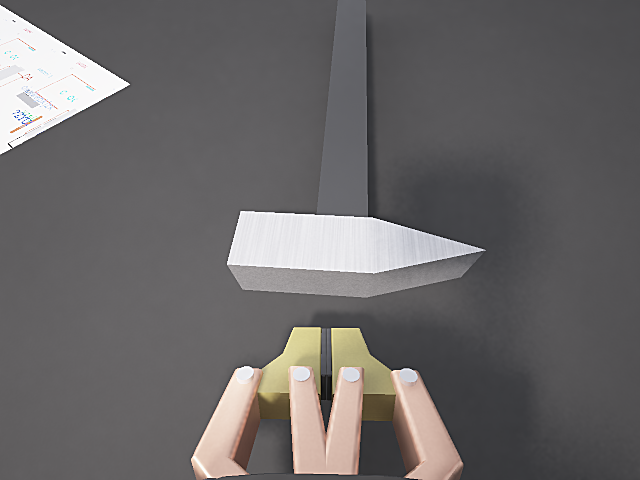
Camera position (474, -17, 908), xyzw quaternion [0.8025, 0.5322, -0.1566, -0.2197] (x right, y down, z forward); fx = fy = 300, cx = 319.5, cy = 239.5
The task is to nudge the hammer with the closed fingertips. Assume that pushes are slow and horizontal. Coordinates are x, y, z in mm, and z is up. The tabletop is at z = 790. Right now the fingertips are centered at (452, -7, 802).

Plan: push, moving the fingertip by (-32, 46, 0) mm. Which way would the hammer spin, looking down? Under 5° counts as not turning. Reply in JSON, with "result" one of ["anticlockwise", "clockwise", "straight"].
{"result": "anticlockwise"}
